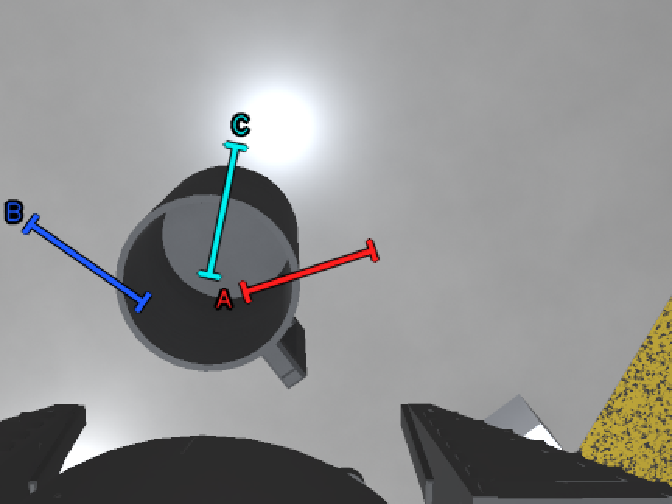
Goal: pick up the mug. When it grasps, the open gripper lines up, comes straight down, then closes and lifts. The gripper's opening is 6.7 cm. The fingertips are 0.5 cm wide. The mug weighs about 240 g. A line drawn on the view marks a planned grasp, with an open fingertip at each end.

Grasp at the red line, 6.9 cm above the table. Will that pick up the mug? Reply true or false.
true
